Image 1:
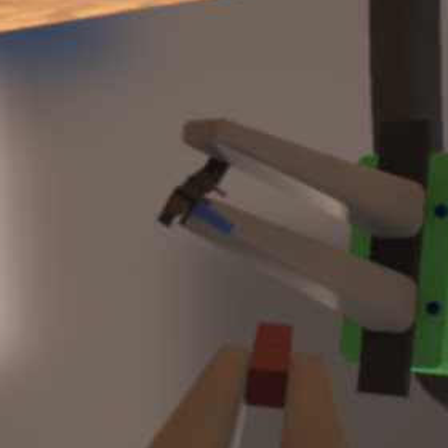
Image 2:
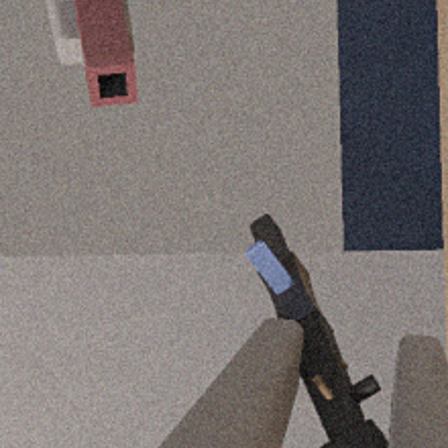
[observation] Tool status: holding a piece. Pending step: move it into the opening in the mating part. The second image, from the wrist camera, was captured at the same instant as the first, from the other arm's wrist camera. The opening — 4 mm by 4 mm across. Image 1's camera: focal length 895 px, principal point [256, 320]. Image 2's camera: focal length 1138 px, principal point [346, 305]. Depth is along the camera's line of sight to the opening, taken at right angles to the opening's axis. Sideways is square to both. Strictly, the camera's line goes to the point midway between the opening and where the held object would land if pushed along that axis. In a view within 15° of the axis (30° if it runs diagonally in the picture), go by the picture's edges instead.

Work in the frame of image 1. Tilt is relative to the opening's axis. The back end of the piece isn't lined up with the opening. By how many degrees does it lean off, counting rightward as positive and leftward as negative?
+2.0°
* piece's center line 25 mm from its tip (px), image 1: [191, 194]
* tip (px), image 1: [166, 219]
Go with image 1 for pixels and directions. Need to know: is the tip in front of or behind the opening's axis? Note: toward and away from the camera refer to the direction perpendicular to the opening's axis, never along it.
in front
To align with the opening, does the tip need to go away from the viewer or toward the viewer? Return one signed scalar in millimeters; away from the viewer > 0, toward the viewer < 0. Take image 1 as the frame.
12
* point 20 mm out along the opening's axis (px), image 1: [279, 310]
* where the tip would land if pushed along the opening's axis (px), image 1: [160, 225]
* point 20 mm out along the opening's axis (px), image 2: [129, 172]
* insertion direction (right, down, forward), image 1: [-0.07, 0.29, -0.95]
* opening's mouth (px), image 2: [112, 85]
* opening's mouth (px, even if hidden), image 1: [274, 339]
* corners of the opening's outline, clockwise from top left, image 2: [97, 74], [125, 72], [128, 95], [99, 98]
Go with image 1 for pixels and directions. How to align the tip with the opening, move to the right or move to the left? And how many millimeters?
29 mm right
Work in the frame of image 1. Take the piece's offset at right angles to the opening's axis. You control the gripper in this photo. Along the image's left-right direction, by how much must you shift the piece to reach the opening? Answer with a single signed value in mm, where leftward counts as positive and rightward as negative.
-29 mm
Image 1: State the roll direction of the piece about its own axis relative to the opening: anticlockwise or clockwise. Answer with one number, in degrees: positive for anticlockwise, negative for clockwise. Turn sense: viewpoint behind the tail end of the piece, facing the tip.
28.6
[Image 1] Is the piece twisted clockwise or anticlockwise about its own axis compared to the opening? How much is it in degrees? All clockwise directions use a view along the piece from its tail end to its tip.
28.6° anticlockwise
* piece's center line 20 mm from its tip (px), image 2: [296, 304]
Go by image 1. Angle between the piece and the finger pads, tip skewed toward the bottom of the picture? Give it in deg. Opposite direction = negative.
23.1
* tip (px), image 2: [262, 221]
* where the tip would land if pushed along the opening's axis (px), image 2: [254, 195]
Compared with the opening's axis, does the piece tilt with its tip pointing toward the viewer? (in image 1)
no
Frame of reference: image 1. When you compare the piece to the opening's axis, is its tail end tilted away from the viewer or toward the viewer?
toward
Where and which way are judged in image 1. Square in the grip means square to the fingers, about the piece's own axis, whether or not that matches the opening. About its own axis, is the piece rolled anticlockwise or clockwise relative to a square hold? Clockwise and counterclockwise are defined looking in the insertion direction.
anticlockwise
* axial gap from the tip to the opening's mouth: 6 mm
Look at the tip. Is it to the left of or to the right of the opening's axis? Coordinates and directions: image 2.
right
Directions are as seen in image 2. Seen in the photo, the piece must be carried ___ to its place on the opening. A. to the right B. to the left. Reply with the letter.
B
